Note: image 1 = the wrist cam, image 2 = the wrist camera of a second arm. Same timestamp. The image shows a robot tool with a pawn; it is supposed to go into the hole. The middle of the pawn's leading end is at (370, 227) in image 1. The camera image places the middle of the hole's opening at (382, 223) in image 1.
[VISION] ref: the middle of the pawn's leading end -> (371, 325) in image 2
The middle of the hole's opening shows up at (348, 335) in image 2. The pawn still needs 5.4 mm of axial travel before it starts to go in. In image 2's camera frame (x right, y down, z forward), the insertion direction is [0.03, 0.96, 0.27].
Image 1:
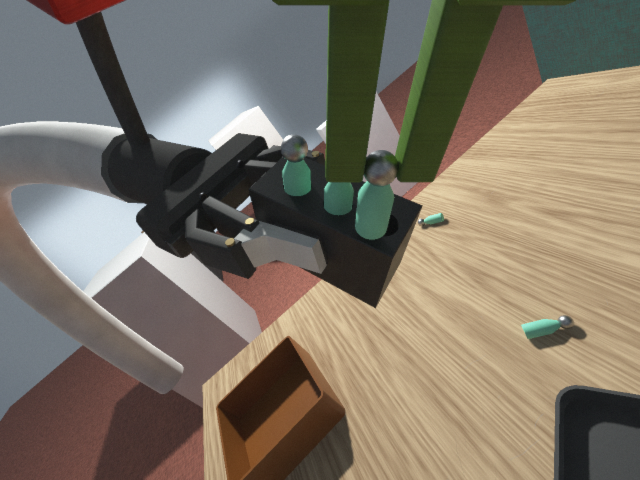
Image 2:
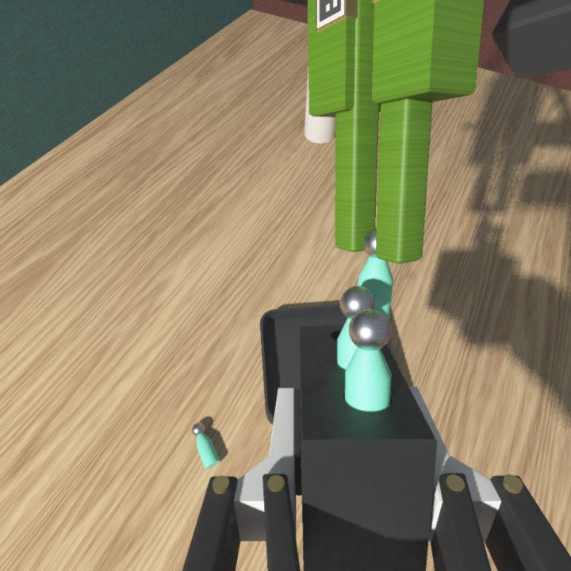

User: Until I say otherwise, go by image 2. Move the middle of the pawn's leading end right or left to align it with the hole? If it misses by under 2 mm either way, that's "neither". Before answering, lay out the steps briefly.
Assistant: Leading end at (371, 325), hole at (348, 335)
Gap along the axis ≈ 5.4 mm
Pushed straight in, it lands at (370, 337)
Its miss has a component of 22.8 px right
Scale that way ≈ 2.54 px/mm
Offset = 22.8 / 2.54 = 9.0 mm
Answer: left

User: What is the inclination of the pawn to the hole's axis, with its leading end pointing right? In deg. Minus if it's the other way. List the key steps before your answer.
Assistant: Leading end at (371, 325)
20 mm back along its center line: (376, 276)
If it were straight, that would be at (372, 276)
The difference has a component of 3.2 px right
At about 2.69 px/mm, that's 3.2 / 2.69 = 1.2 mm
Its back end leans asin(1.2 / 20) = 3° that way, so its leading end points left
Answer: -3

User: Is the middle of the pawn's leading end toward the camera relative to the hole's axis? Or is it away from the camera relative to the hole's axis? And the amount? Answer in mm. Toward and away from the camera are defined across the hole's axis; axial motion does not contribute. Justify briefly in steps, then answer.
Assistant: Image 2: leading end at (371, 325), hole at (348, 335)
Image 1: leading end at (370, 227), hole at (382, 223)
Let g be the gap along the axis, d the offset away from image 2's camera, and s the offset to the right in image 2
s ≈ 9.0 mm
In image 2 it looks 4.4 mm out along the axis: 0.92 g + 0.4 d - 0.01 s = 4.4
In image 1 it looks -4.4 mm across the axis (right is positive): 0.92 d - 0.39 s = -4.4
Solving: g = 5.3 mm, d = -1.0 mm
Answer: toward, 1.0 mm
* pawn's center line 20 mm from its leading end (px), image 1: (376, 194)
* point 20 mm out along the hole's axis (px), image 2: (348, 288)
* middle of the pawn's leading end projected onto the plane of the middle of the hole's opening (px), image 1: (369, 234)
